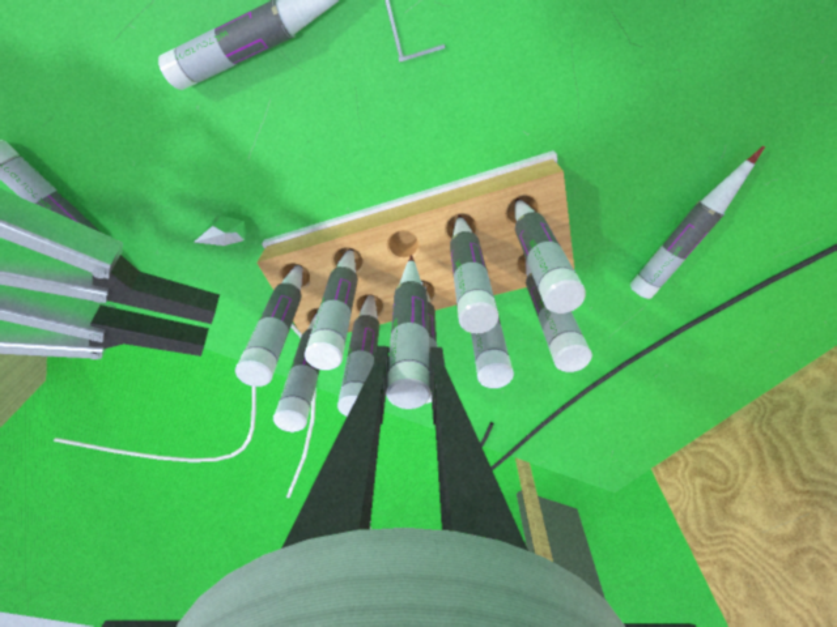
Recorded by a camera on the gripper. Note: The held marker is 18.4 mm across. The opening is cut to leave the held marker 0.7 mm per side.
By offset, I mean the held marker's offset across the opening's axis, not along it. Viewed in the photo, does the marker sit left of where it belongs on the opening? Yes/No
No
